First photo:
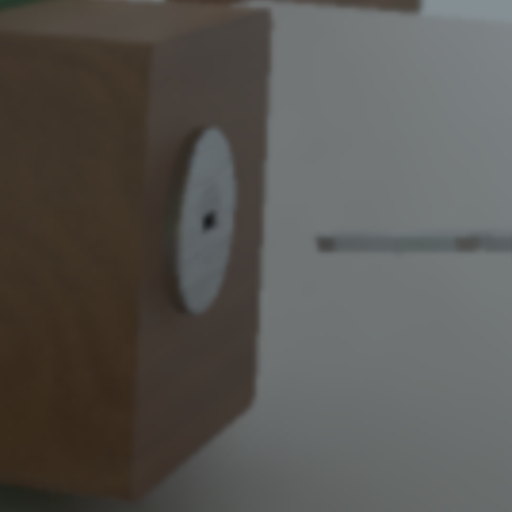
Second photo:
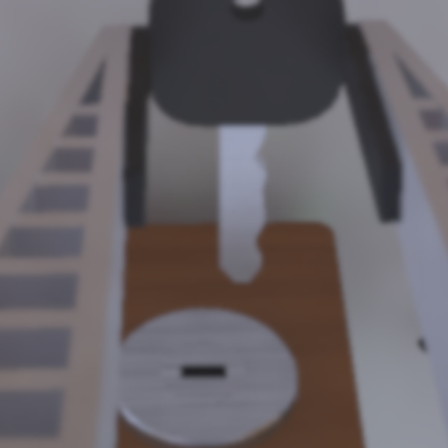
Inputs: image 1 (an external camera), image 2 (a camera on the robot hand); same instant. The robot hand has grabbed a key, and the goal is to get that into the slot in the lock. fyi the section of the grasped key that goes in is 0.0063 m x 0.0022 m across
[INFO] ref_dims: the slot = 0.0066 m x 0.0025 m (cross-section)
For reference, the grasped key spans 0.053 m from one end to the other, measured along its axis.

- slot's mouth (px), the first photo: (208,221)
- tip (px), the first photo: (317,242)
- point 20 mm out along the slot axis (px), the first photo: (341,236)
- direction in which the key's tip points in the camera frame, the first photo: [-0.94, 0.07, 0.33]
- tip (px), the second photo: (242,275)
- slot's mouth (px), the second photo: (203,371)
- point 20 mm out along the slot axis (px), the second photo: (202,266)
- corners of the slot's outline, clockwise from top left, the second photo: (180,365), (225,365), (226,377), (180,378)
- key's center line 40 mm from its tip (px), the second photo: (246,52)
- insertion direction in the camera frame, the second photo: [0.01, 0.85, 0.53]
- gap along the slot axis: 18.0 mm
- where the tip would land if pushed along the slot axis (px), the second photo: (241,370)
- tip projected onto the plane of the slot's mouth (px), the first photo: (197,228)
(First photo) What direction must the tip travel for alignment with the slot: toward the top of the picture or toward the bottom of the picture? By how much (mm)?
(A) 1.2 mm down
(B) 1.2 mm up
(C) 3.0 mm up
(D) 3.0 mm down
B
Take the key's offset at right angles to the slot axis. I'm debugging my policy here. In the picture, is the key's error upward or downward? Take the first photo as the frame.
Downward
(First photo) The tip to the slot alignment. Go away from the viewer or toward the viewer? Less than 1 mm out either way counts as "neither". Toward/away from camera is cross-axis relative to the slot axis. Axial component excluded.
away
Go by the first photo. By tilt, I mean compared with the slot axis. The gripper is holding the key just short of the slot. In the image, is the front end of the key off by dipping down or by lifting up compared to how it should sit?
down
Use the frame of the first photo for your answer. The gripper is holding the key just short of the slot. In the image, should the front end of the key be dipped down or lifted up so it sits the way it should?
up
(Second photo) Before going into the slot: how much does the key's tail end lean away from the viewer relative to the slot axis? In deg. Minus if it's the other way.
-6.3
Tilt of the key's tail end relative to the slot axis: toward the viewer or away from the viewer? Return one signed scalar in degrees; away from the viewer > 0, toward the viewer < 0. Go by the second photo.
-6.3
